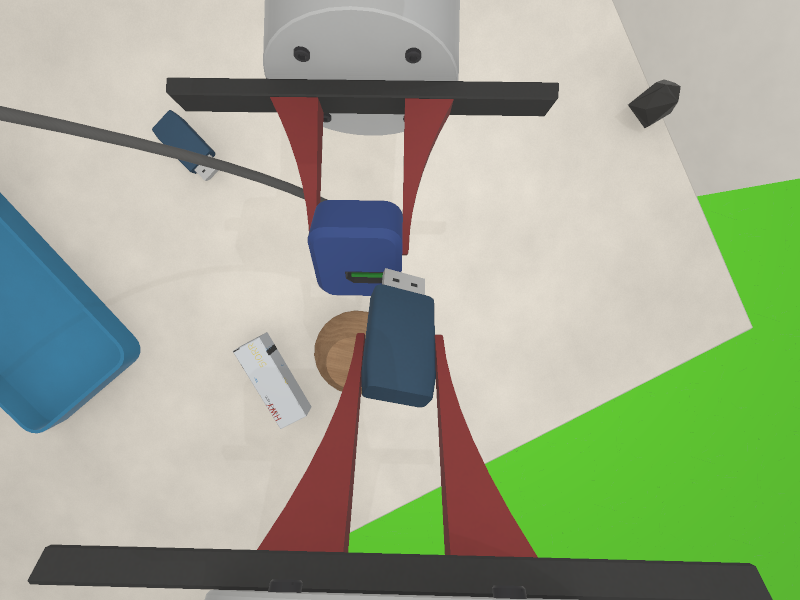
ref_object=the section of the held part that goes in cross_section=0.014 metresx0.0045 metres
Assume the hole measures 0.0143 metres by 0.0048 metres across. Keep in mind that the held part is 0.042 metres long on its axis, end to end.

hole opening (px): [367, 277]
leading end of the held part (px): [403, 277]
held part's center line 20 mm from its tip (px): [400, 326]
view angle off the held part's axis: 48°
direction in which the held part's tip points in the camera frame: [0.05, -0.79, 0.62]
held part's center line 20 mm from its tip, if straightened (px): [402, 325]
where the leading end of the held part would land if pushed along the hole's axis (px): [403, 276]

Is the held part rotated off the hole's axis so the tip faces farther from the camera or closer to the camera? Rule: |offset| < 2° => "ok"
ok

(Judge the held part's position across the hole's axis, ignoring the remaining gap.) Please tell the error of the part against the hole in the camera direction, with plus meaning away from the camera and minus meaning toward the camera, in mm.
-1.4 mm

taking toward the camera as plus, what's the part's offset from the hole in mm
+1.4 mm

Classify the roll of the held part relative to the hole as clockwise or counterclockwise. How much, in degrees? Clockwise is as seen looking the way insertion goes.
18° clockwise

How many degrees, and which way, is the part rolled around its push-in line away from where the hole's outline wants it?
18° clockwise.

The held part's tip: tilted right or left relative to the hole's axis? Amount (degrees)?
2° right

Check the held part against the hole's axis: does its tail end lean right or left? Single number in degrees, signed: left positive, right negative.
+2
